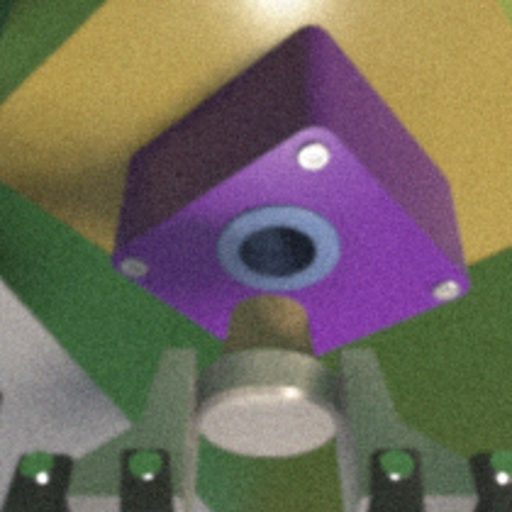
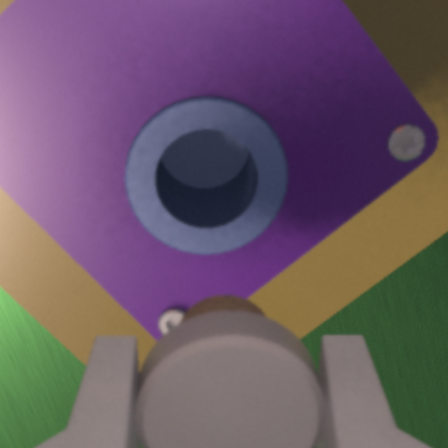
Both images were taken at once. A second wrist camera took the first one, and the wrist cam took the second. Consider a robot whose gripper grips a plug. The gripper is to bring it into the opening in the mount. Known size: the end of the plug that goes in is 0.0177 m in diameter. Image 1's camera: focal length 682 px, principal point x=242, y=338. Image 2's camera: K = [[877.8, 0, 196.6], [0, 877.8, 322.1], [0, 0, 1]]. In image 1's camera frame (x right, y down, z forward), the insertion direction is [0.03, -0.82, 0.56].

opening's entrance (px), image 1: x=278, y=252
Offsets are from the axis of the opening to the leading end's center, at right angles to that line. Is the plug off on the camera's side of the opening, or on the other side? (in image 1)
the camera's side
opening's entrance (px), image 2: x=206, y=180
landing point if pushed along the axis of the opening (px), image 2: x=218, y=259
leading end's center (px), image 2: x=224, y=337
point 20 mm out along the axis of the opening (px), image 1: x=277, y=322
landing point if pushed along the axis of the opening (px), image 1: x=270, y=205
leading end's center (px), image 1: x=268, y=317
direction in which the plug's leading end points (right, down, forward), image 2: [-0.01, -0.46, 0.89]
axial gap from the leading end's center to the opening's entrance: 29.7 mm
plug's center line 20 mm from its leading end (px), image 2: x=229, y=409
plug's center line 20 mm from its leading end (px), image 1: x=267, y=411
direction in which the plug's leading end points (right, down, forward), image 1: [0.03, -0.82, 0.56]
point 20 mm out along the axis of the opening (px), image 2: x=208, y=221
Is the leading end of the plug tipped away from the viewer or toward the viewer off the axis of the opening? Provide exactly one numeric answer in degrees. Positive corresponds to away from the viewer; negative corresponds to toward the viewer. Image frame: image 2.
0
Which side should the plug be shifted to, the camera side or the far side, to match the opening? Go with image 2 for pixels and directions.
The camera side, 15.2 mm.
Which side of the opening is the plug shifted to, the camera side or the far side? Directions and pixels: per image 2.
The far side, 15.2 mm.
